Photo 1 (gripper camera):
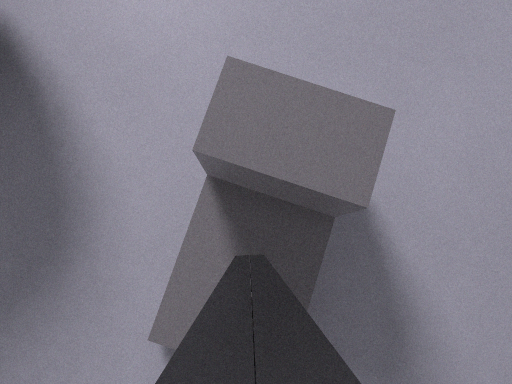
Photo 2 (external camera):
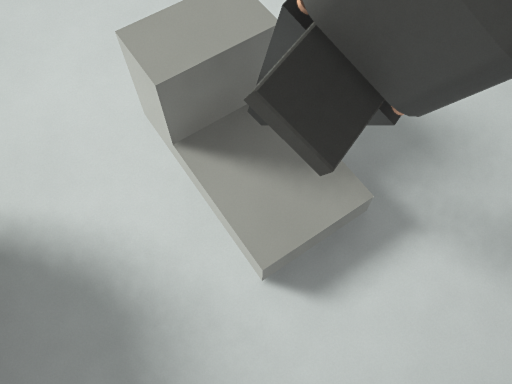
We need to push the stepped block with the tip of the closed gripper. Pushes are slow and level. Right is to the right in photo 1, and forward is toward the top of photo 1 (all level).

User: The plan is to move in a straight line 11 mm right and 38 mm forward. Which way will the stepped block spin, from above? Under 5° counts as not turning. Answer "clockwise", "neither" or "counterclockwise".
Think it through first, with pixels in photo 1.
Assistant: The push goes from (249, 263) to (281, 152).
In photo 1, it goes mostly up.
The center of mass is at (270, 198). Projected to the push's height, it's at (275, 188).
The push's line passes through the center of mass.
Pushing up, through the center of mass, slides it with almost no turn.
Answer: neither

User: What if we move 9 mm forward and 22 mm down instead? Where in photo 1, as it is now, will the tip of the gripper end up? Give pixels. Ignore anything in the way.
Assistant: (249, 236)

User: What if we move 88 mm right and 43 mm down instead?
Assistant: (440, 257)
